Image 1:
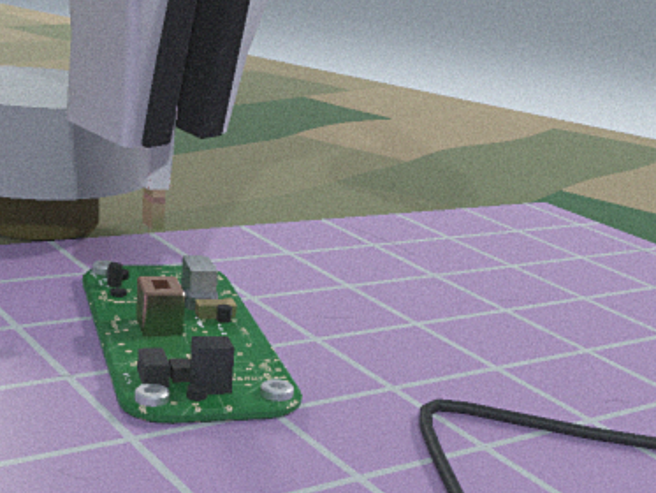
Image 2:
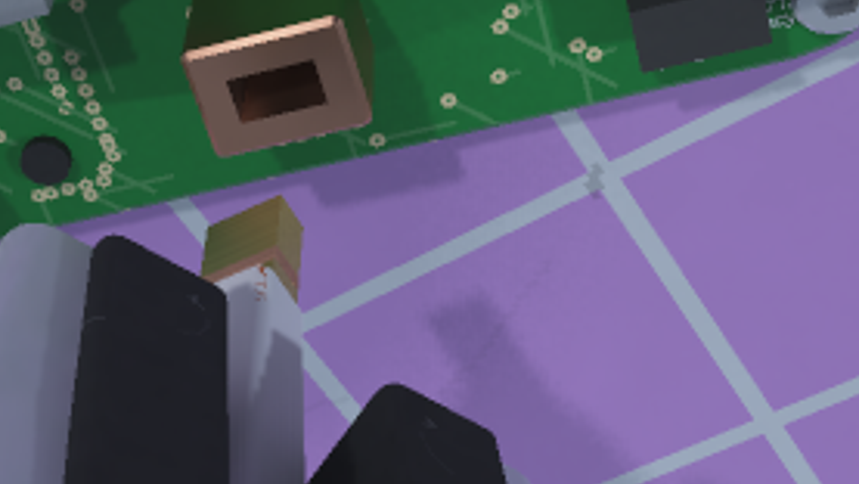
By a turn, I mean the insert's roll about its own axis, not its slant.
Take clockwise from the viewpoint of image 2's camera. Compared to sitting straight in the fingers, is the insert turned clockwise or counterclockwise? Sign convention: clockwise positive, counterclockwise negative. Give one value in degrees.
28
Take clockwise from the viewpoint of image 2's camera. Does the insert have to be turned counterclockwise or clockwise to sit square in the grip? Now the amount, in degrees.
Counterclockwise, 28°
